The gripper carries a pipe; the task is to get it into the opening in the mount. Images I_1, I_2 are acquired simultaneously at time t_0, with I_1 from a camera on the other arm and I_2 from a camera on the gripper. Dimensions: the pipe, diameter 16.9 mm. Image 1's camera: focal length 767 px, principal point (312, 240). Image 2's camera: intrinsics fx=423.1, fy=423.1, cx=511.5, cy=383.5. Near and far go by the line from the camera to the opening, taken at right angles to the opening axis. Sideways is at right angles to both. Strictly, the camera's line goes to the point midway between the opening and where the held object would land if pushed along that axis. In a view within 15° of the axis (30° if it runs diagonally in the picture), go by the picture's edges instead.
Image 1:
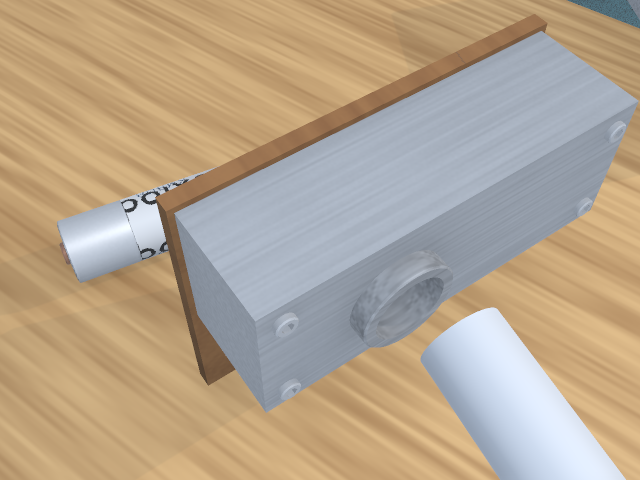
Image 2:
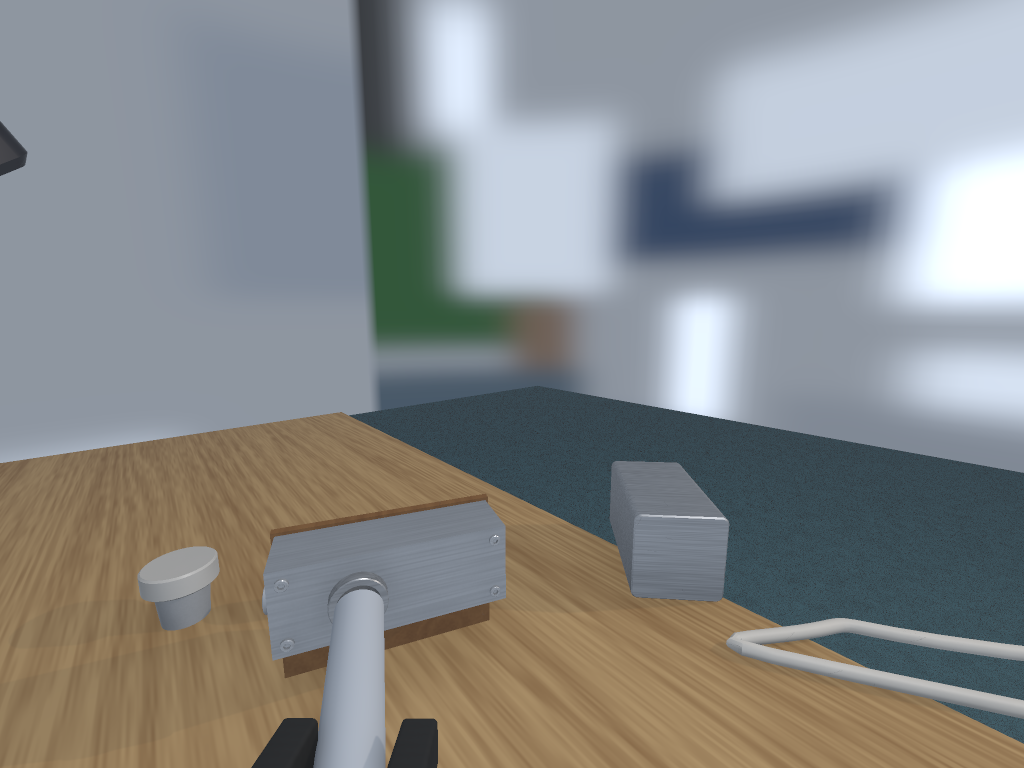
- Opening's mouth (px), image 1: (410, 309)
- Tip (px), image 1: (459, 336)
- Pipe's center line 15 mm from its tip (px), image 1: (508, 405)
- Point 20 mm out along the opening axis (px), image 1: (478, 384)
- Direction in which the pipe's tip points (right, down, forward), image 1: [-0.49, -0.75, 0.45]
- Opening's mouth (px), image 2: (359, 605)
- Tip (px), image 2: (359, 609)
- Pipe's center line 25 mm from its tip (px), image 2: (355, 670)
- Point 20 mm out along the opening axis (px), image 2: (361, 642)
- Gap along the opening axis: 13.0 mm
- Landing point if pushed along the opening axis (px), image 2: (357, 588)
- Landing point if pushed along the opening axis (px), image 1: (414, 287)

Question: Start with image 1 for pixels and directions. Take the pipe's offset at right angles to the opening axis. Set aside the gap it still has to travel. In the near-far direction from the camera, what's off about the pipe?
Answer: It's too near the camera.

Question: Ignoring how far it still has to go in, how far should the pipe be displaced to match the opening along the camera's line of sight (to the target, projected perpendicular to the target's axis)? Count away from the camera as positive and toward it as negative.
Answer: +6.8 mm

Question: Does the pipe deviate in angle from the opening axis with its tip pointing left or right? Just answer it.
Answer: Right

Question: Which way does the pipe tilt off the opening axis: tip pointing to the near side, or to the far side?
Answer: Near side

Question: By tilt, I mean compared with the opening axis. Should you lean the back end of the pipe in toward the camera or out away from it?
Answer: toward
